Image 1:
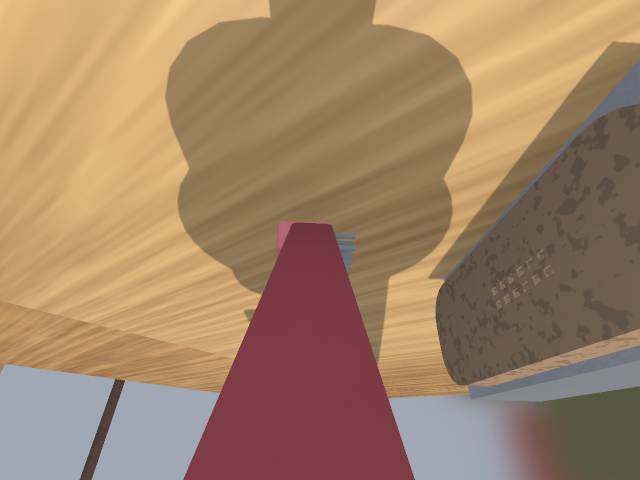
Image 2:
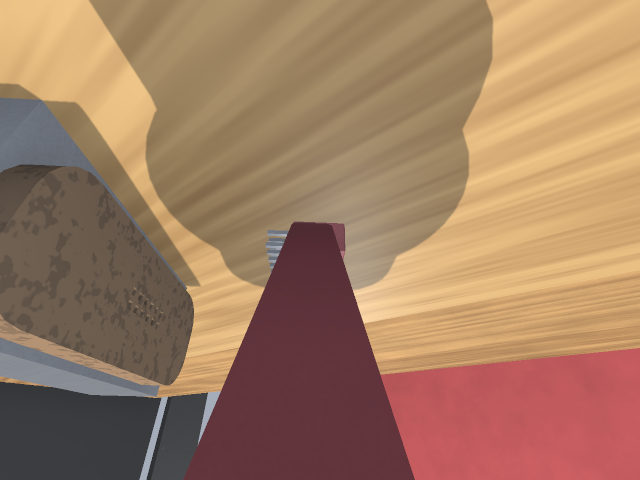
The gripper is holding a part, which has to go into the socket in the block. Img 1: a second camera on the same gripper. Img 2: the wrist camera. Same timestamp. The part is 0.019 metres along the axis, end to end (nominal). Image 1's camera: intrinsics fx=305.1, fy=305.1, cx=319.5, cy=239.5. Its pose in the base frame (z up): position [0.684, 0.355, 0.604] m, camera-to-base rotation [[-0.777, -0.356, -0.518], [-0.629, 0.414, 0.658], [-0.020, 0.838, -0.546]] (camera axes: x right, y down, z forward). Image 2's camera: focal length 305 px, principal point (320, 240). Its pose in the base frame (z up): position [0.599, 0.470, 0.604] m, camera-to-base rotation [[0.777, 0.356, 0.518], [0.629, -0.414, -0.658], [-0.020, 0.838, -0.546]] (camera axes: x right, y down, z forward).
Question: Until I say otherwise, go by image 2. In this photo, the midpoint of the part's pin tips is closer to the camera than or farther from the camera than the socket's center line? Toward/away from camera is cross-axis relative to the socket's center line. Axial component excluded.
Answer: closer
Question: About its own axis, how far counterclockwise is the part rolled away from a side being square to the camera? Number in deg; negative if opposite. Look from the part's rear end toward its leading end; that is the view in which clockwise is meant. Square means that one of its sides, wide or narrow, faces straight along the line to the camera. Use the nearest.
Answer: -30
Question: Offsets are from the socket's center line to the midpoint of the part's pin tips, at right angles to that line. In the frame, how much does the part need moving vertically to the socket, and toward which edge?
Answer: 16 mm, toward the bottom edge
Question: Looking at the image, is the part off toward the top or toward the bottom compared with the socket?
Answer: It's off toward the top of the image.
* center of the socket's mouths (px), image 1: (518, 282)
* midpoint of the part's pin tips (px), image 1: (350, 259)
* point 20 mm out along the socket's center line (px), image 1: (427, 279)
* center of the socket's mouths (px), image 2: (146, 310)
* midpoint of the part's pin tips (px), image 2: (270, 256)
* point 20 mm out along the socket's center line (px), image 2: (218, 312)
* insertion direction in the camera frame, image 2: [-1.00, -0.04, -0.03]
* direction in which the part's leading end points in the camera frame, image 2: [-1.00, -0.04, -0.03]
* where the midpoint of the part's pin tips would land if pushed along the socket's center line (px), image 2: (139, 251)
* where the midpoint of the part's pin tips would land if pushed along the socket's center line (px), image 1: (475, 265)
